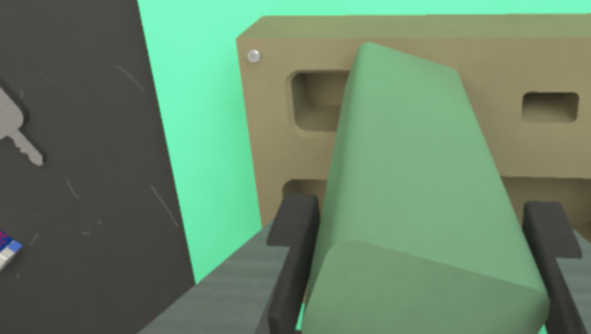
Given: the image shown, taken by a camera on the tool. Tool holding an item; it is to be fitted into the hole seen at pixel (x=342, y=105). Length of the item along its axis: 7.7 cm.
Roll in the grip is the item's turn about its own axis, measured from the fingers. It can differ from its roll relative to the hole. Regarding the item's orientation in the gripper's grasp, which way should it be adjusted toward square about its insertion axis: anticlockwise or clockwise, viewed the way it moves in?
Anticlockwise
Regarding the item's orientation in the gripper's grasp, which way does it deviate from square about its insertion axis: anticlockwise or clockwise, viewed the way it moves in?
Clockwise
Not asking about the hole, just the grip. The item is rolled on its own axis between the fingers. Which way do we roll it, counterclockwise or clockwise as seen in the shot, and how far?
Counterclockwise, 20°
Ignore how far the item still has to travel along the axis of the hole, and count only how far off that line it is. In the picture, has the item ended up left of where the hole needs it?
No
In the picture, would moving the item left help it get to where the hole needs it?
Yes
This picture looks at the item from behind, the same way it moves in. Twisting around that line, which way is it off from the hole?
Clockwise.
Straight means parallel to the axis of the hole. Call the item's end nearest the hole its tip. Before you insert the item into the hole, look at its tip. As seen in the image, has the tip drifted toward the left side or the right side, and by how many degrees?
The left side, 4 degrees
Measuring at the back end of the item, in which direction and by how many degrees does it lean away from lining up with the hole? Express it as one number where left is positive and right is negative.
-4°
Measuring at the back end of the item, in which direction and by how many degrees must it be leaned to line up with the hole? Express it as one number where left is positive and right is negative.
+4°
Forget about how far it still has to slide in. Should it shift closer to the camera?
No
